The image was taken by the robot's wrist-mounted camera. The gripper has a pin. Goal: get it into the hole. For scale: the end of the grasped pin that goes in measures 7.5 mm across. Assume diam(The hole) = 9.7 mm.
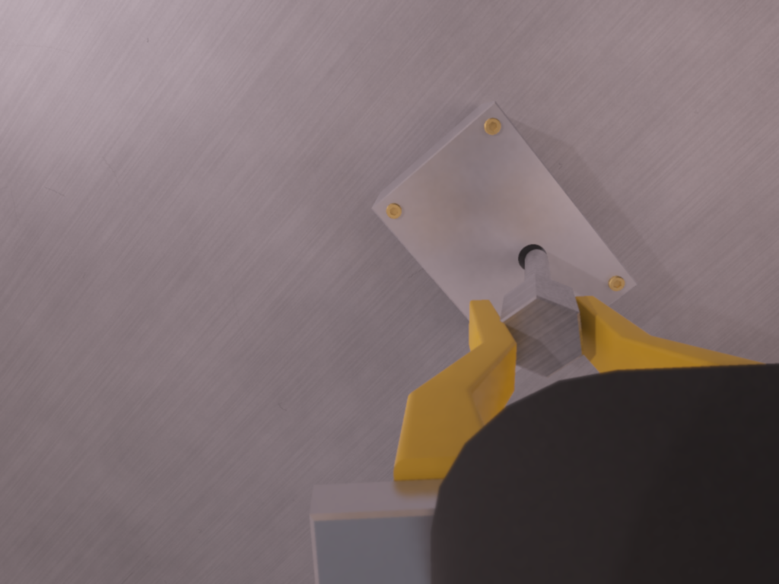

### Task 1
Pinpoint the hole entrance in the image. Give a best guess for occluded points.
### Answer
(532, 258)
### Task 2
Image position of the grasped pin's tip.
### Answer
(536, 260)
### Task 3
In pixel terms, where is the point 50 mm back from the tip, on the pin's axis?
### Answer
(539, 300)
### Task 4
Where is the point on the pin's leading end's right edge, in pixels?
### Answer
(546, 260)
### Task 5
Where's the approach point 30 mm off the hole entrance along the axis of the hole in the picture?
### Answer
(552, 282)
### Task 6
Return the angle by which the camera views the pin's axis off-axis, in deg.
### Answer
11.6 degrees
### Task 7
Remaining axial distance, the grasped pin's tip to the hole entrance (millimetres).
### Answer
3.2 mm
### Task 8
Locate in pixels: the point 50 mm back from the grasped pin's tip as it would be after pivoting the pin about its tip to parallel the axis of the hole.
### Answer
(575, 308)
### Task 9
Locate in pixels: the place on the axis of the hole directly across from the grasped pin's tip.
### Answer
(534, 260)
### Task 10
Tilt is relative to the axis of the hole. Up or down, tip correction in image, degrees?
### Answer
Up 1.9°
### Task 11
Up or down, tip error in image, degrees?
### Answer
Down 1.9°
